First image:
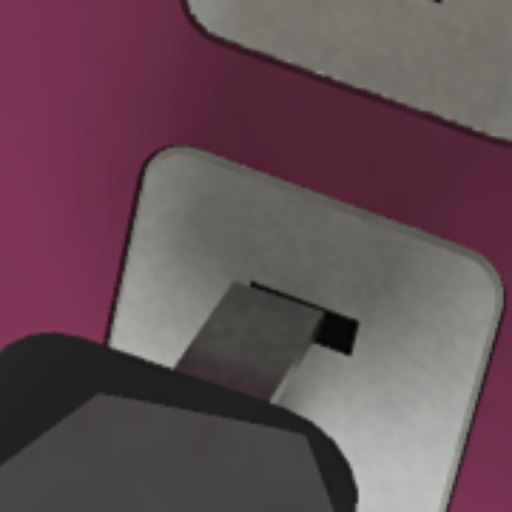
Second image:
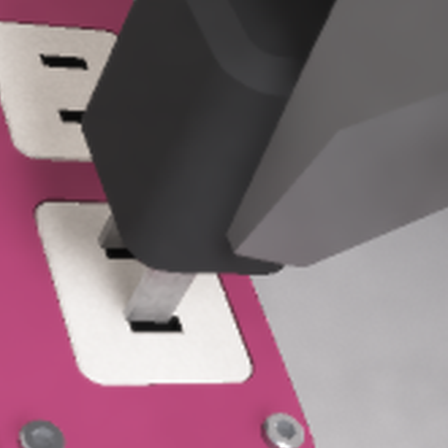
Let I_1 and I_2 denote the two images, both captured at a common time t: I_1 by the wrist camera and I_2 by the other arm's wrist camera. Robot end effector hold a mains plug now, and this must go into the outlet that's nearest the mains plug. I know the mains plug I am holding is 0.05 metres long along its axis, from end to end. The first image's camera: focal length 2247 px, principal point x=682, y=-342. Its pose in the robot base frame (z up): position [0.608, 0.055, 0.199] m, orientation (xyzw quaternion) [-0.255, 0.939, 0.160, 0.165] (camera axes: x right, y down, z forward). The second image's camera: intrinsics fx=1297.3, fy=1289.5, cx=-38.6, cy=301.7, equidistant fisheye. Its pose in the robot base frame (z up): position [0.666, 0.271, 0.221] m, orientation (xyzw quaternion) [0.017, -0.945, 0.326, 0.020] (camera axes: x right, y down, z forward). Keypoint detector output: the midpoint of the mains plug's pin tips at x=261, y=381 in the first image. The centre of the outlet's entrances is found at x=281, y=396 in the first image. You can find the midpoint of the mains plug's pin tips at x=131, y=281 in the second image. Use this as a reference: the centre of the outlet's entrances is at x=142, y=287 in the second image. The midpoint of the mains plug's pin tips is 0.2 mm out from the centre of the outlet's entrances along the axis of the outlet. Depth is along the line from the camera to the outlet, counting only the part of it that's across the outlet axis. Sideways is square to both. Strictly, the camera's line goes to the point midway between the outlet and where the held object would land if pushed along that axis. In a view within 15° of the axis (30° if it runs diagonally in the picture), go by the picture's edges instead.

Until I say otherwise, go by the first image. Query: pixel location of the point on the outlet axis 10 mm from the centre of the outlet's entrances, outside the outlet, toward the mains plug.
x=220, y=492

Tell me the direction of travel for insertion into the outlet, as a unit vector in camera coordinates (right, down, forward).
[0.21, -0.28, 0.94]

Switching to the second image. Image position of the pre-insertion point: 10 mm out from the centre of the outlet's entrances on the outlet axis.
x=168, y=238

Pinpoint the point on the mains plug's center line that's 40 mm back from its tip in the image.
x=252, y=59

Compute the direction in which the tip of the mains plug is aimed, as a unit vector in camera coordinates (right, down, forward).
[-0.26, 0.63, 0.74]

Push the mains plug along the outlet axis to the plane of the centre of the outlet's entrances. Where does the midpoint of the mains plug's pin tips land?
x=131, y=282

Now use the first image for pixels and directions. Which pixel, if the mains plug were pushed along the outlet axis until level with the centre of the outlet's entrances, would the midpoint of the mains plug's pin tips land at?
x=262, y=379

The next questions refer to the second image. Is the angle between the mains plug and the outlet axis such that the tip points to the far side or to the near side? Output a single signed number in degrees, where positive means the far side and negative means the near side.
-0.8

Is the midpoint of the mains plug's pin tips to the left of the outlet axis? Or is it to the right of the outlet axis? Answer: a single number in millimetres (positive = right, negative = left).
-2

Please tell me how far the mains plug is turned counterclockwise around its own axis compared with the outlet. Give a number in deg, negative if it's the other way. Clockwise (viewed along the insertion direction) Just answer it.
0.8

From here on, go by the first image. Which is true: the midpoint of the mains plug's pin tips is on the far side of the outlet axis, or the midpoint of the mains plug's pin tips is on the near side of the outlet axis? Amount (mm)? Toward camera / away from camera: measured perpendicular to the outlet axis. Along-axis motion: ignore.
0 mm

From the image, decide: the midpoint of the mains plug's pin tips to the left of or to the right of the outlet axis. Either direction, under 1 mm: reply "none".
left

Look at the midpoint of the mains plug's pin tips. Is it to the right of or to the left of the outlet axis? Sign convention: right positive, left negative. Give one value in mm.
-2
